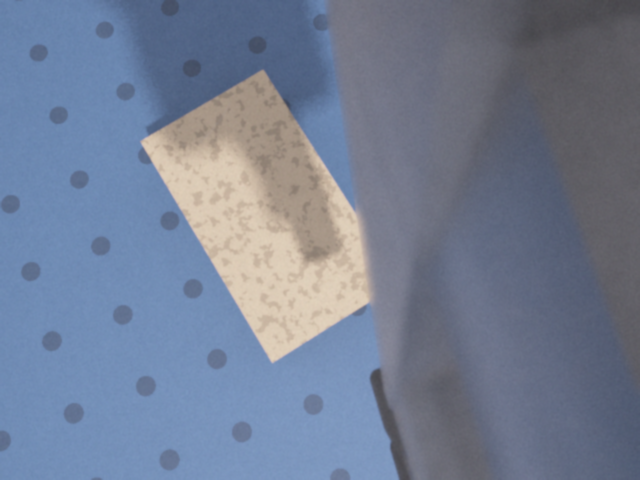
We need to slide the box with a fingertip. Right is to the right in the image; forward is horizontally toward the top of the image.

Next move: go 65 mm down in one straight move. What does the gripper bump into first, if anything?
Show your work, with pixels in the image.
Path of the gripper's tip: [423, 426] to [378, 376]
Height above the table: 104 mm to 39 mm
Nothing is in the way.
Answer: Nothing
